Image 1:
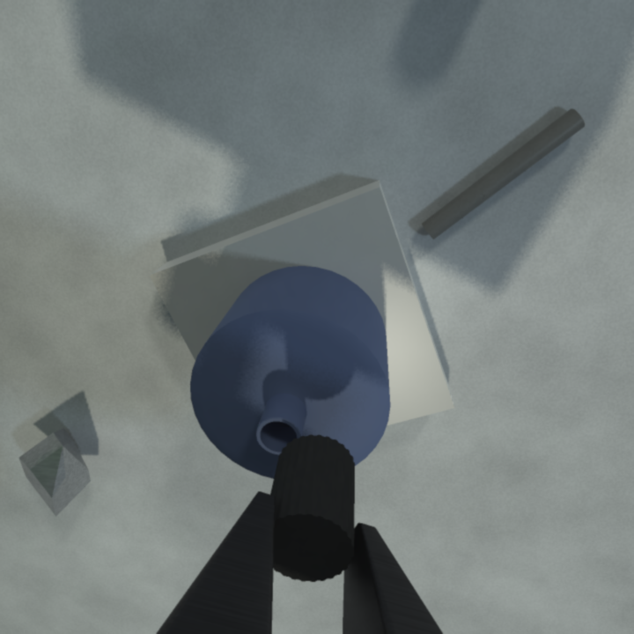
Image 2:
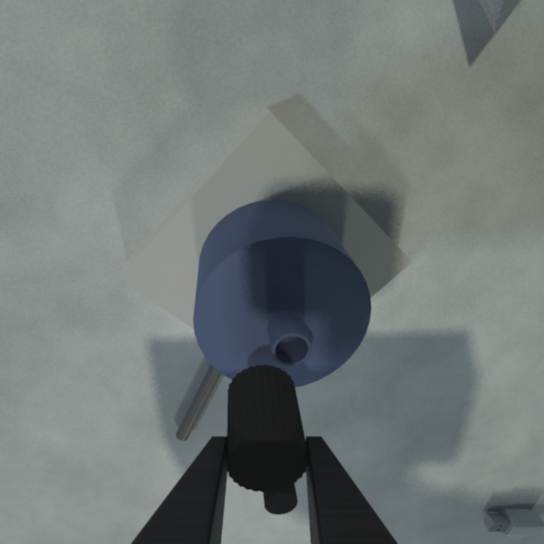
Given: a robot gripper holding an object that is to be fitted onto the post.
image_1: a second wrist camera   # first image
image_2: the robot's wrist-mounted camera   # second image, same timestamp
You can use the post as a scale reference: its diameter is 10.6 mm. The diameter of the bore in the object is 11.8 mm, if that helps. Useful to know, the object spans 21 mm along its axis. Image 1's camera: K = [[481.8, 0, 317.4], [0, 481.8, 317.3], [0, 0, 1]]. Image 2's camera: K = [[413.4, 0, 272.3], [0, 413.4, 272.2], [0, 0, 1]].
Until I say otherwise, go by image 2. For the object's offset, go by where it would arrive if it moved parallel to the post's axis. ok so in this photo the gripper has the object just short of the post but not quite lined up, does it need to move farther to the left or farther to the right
farther to the right
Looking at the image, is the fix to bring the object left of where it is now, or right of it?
The fix is to bring it right.
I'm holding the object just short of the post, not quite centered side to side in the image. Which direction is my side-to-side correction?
Rightward.
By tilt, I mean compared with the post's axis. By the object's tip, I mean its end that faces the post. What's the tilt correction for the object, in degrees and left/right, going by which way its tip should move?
2° left
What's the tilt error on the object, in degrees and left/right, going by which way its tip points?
2° right
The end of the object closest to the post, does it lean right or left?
It leans right.
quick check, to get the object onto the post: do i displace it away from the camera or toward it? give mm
toward the camera, 3.0 mm
